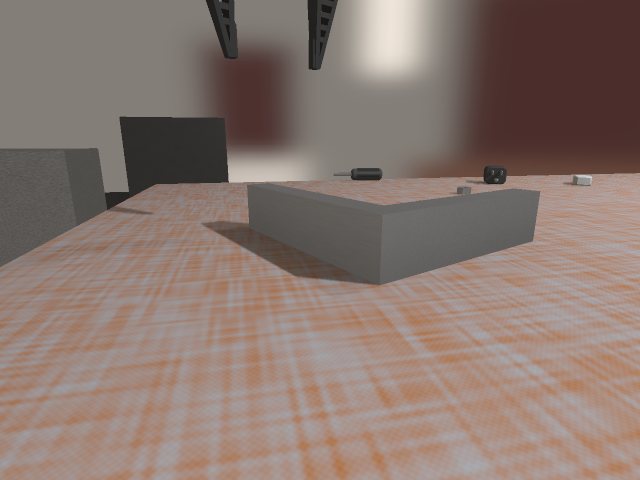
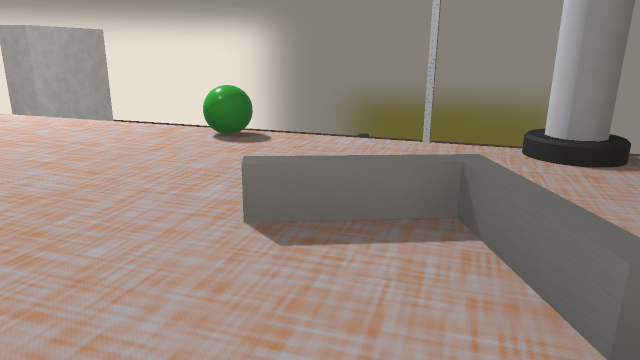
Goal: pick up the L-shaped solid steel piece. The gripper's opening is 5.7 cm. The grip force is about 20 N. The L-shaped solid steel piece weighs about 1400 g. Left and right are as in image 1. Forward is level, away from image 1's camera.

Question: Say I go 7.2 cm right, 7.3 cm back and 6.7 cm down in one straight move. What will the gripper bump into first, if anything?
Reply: Nothing
